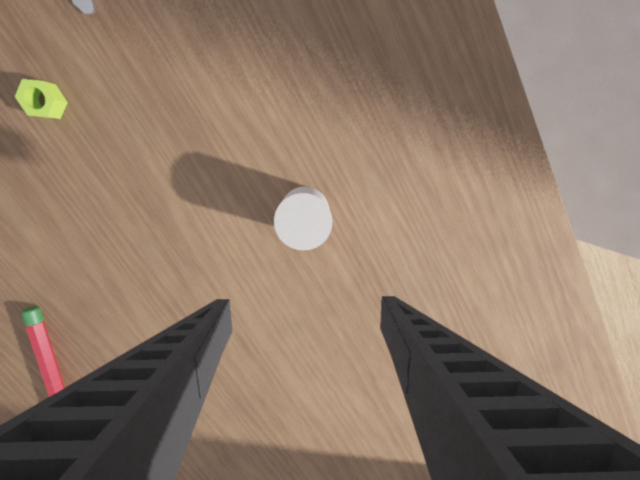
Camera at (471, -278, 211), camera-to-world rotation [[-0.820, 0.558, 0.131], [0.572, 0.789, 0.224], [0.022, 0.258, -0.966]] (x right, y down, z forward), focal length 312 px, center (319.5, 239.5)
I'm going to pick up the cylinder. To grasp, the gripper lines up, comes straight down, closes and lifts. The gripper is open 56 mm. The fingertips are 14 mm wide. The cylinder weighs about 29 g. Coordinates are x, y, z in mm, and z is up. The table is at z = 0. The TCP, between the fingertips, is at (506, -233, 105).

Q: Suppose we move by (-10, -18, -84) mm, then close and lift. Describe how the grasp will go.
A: It's held firmly, and lifts cleanly.
